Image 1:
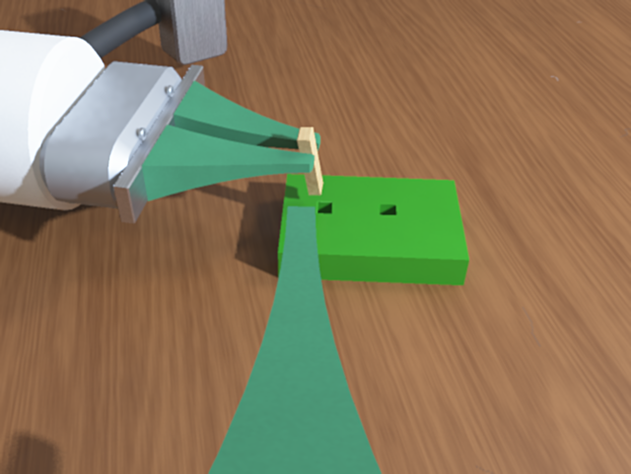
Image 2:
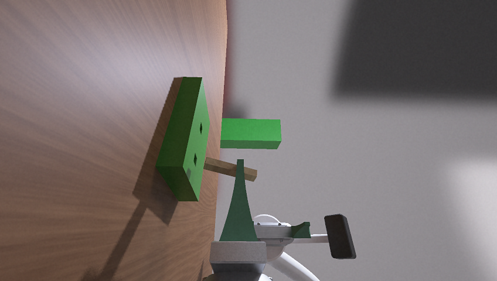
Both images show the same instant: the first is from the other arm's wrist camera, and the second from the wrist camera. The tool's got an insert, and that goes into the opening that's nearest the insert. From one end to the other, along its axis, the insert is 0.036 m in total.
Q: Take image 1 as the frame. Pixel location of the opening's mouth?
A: (324, 207)
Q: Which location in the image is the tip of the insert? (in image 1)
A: (315, 189)
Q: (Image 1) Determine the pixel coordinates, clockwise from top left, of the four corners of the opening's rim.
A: (317, 201), (331, 202), (331, 213), (317, 212)
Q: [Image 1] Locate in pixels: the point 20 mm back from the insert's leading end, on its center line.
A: (310, 159)
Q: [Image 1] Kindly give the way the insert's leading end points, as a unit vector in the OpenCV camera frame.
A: [0.12, 0.56, 0.82]
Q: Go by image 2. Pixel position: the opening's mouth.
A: (195, 159)
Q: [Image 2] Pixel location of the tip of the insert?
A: (204, 162)
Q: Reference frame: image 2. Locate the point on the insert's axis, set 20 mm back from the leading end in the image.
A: (233, 170)
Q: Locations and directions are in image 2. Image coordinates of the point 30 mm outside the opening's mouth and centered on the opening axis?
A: (238, 160)
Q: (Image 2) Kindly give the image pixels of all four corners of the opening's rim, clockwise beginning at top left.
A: (195, 152), (197, 158), (195, 166), (193, 160)
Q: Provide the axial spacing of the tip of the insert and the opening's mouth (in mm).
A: 7
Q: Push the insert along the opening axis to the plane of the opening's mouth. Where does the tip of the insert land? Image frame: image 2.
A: (193, 162)
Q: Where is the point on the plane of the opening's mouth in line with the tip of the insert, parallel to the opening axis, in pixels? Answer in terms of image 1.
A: (315, 202)
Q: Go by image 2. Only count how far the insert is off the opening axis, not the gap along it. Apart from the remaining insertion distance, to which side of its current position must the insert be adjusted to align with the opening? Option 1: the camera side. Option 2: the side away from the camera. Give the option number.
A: 2
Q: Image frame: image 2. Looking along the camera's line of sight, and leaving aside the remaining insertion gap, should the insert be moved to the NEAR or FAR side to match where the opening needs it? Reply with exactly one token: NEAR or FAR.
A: FAR
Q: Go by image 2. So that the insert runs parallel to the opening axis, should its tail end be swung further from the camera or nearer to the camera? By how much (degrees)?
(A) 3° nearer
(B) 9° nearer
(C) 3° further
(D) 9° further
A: B
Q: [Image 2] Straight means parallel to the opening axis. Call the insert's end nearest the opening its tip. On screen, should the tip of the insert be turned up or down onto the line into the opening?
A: down
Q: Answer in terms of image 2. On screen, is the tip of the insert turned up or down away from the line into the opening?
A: up
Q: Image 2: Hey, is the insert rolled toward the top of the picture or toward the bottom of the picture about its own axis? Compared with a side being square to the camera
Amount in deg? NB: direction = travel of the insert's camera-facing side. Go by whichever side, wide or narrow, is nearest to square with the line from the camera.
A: Unclear from this view: probably between 72° up and 28° up. I'd look again from closer, or from another side.
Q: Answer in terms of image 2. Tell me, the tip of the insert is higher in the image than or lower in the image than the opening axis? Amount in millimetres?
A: 2 mm lower
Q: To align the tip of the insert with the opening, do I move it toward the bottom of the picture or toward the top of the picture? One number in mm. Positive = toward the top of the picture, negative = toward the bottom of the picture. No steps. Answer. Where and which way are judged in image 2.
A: 2
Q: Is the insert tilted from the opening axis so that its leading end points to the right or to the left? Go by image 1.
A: Right
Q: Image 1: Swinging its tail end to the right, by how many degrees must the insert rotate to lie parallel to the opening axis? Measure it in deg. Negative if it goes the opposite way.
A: 8
